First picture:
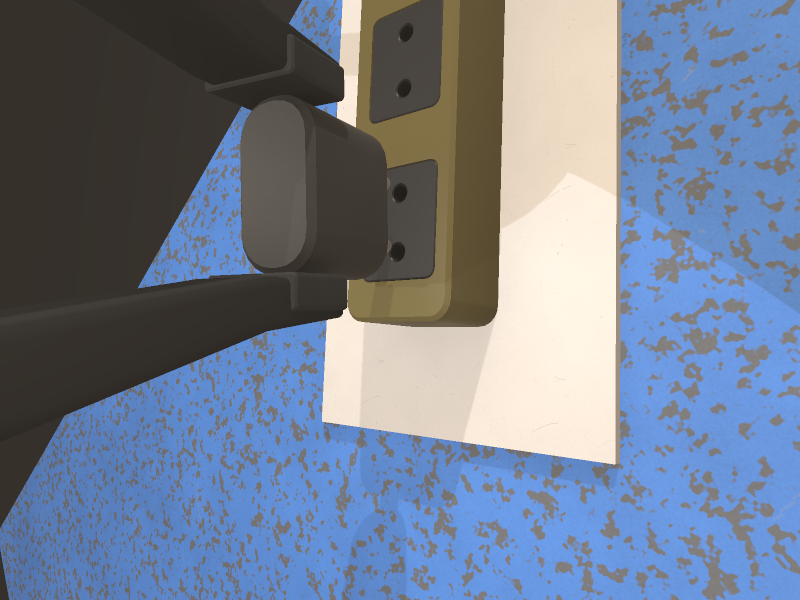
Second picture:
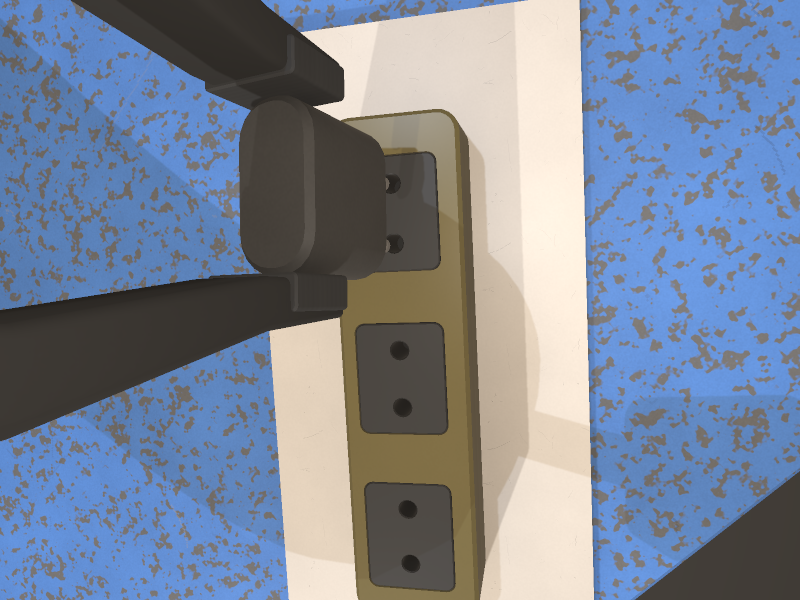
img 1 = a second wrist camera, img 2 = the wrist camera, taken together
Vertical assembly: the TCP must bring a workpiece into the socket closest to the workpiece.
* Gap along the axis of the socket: 7 mm
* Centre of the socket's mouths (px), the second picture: (392,213)

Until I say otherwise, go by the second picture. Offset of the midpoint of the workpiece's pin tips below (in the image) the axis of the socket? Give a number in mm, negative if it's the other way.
1

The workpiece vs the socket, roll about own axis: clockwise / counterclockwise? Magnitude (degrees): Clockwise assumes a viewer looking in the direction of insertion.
0°
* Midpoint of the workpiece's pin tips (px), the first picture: (385,215)
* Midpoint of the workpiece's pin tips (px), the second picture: (384,215)
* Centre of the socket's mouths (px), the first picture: (398,222)
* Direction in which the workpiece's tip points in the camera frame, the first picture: [0.44, 0.00, 0.90]
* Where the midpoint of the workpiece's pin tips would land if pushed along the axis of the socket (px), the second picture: (389,216)
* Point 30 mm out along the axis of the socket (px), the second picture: (366,208)
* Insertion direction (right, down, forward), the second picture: [0.22, -0.10, 0.97]

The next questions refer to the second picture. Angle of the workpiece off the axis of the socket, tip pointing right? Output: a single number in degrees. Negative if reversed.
14

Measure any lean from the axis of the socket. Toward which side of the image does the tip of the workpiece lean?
Right

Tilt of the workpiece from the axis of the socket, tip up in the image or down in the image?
Down

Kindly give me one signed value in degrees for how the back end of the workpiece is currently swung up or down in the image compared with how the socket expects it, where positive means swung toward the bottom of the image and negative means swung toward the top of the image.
-5°
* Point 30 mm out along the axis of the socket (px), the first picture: (329,201)
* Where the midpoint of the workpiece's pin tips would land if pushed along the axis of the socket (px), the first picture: (400,219)
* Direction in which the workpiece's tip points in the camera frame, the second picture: [0.44, 0.00, 0.90]

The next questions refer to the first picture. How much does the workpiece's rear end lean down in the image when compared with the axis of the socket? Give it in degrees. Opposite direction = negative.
1

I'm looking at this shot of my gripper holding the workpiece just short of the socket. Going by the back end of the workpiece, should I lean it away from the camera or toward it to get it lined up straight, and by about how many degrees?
Away from the camera, 15°
